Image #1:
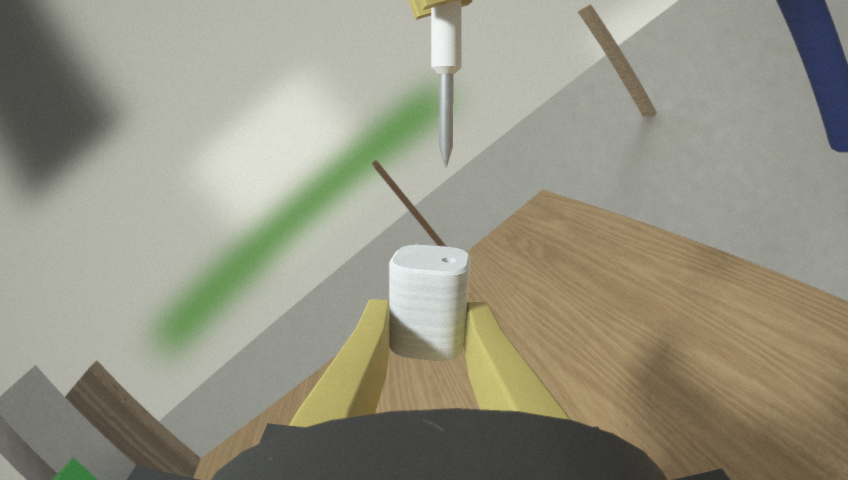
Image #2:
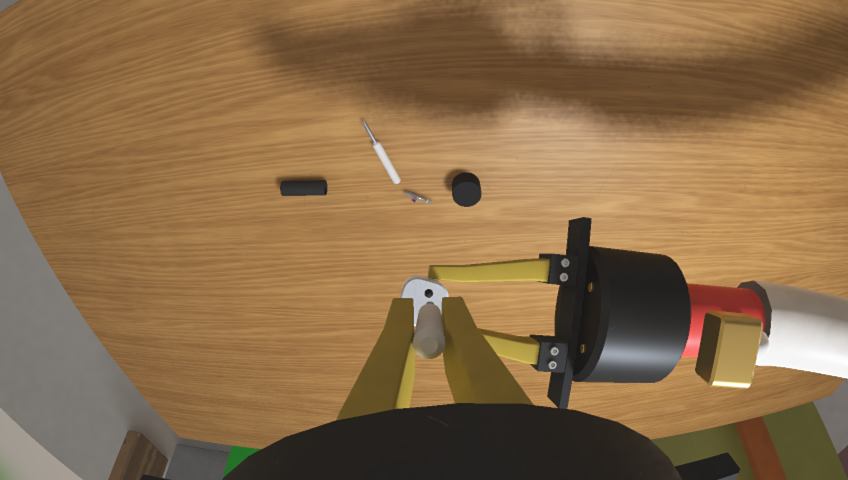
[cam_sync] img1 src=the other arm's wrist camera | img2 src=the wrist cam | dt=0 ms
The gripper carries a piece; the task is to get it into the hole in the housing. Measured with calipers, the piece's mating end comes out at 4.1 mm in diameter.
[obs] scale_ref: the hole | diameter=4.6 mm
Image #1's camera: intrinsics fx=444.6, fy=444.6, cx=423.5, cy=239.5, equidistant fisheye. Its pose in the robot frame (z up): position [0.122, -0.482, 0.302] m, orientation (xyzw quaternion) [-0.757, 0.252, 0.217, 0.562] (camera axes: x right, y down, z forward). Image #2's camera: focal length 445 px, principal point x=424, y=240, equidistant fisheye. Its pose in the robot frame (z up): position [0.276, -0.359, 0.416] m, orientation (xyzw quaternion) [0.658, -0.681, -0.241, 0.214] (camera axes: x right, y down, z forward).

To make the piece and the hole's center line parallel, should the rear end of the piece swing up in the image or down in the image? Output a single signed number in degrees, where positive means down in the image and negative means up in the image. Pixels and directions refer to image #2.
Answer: -1.4
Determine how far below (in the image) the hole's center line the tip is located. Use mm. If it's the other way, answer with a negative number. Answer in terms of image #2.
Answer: 2.2
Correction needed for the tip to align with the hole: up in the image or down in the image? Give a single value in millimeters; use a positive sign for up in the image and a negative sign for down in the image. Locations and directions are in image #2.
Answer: 2.2
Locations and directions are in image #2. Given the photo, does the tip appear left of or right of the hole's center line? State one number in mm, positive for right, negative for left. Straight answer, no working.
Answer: -0.6
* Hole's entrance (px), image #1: x=448, y=260
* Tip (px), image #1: x=445, y=167
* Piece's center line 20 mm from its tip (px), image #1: x=446, y=100
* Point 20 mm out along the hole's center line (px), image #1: x=451, y=197
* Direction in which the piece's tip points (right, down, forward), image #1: [0.00, 0.96, 0.27]
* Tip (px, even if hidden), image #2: x=430, y=304
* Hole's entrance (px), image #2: x=428, y=293
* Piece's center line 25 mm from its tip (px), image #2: x=429, y=312
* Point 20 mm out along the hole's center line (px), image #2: x=430, y=297
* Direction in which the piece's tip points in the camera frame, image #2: [0.02, 0.01, 1.00]
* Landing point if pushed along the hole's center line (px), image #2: x=427, y=297
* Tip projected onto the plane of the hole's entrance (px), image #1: x=441, y=259
